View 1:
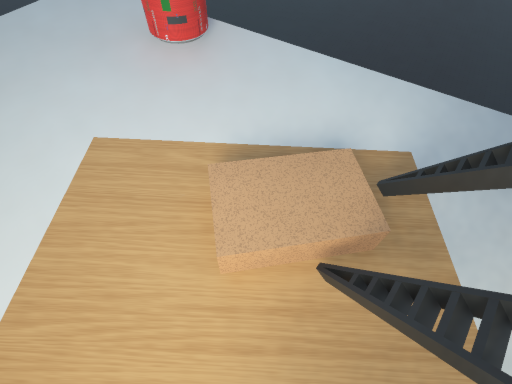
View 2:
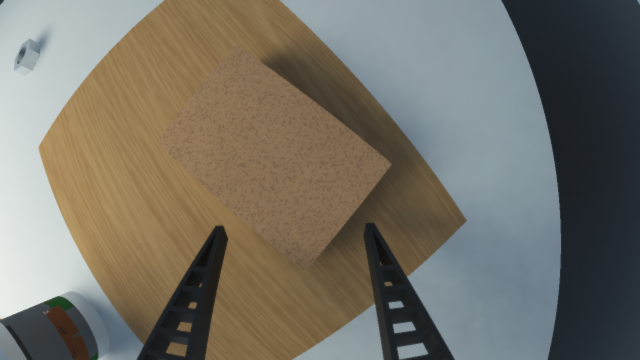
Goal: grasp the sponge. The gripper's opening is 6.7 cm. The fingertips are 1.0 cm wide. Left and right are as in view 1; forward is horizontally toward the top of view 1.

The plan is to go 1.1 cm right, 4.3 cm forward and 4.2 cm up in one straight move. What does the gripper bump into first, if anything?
Nothing
